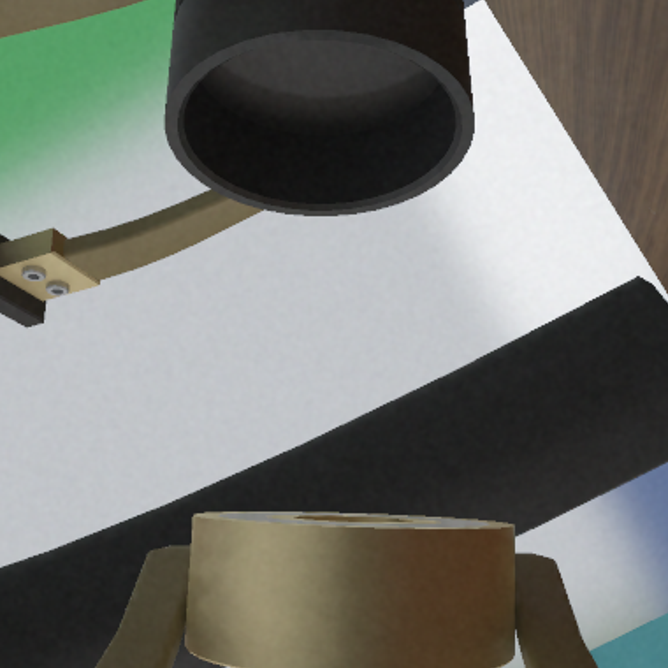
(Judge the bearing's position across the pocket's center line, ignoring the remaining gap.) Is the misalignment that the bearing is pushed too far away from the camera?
Yes
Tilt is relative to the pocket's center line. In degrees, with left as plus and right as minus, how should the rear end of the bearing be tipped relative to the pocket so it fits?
-3°
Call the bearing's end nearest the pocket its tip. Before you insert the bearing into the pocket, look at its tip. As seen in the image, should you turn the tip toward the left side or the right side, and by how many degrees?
The left side, 3 degrees
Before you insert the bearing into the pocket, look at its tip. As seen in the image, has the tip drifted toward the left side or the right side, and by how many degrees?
The right side, 3 degrees
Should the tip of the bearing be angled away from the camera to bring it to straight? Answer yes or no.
yes
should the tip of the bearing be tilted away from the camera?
yes
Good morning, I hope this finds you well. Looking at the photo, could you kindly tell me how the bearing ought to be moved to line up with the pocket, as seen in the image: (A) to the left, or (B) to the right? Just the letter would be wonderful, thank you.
A
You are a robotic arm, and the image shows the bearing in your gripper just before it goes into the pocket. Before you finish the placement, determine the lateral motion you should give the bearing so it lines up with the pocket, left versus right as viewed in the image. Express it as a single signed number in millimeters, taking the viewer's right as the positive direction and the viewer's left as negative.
-4 mm
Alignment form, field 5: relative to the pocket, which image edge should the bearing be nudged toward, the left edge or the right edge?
Left edge
